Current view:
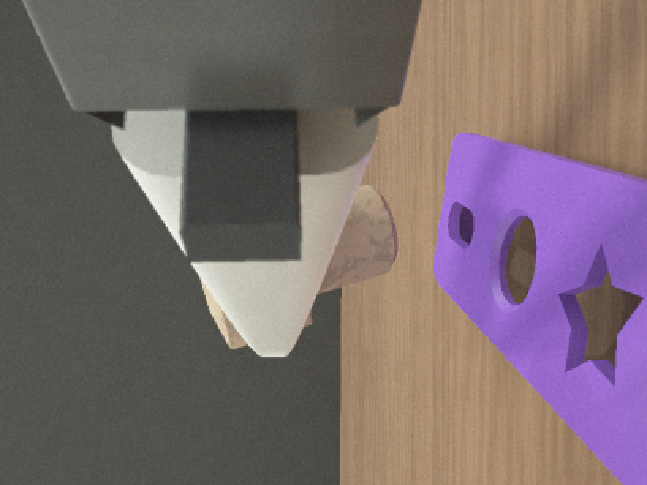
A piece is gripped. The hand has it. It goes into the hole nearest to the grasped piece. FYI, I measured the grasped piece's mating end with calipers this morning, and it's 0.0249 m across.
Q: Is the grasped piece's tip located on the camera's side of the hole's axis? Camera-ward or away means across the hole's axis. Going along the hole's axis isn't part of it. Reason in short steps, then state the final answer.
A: Tip at [380, 228], hole at [511, 261]
Gap along the axis ≈ 37.7 mm
Pushed straight in, it lands at [509, 232]
Its miss has a component of 4.5 px away from the camera
Scale that way ≈ 1.54 px/mm
Offset = 4.5 / 1.54 = 2.9 mm
=> No
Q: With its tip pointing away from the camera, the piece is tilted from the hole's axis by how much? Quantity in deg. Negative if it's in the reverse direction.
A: 10
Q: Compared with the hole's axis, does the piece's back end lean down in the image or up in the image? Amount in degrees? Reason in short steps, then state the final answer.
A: Tip at [380, 228]
10 mm back along its center line: [347, 237]
If it were straight, that would be at [345, 227]
The difference has a component of 10.6 px down in the image
At about 3.72 px/mm, that's 10.6 / 3.72 = 2.8 mm
Its back end leans asin(2.8 / 10) = 16° that way, so its tip points up in the image
=> 16° down
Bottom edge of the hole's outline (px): [506, 305]
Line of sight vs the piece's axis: 68°
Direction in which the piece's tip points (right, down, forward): [0.93, -0.31, 0.20]
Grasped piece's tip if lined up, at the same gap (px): [381, 257]
